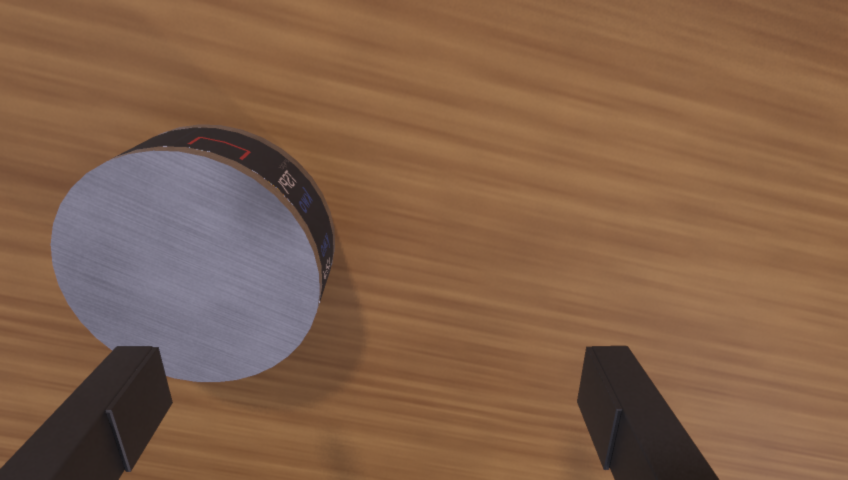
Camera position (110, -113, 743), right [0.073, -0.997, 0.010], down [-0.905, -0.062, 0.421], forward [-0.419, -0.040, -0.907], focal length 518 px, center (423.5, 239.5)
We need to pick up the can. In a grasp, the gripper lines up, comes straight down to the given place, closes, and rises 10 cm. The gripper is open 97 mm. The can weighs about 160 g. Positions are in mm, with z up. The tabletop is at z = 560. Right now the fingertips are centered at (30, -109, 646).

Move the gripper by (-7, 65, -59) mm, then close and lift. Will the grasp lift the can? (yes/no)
yes

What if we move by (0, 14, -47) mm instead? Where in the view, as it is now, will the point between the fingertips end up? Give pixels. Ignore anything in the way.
(340, 275)

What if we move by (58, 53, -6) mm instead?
(112, 99)
